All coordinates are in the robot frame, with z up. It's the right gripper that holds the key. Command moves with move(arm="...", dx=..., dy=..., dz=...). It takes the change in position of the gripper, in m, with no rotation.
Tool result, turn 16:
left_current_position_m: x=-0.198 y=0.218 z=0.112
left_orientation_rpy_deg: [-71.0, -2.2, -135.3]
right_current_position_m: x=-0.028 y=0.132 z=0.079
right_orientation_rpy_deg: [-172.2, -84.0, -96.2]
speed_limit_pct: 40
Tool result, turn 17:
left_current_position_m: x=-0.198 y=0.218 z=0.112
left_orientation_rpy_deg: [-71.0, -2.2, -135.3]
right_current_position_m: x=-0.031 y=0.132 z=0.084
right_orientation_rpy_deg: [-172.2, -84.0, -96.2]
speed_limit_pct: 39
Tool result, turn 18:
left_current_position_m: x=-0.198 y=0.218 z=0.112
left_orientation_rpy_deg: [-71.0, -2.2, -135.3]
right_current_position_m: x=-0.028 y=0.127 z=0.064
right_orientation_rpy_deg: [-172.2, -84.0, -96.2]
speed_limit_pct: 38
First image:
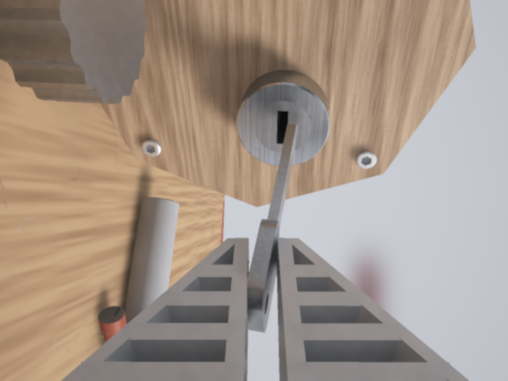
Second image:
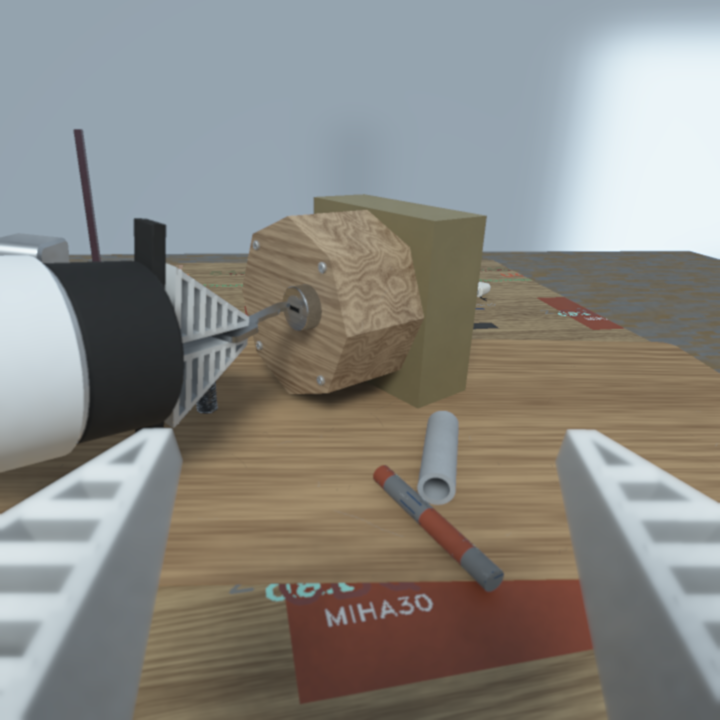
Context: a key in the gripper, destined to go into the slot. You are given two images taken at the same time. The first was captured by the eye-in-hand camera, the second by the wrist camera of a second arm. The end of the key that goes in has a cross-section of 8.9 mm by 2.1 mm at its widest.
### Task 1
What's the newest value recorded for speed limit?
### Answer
38%
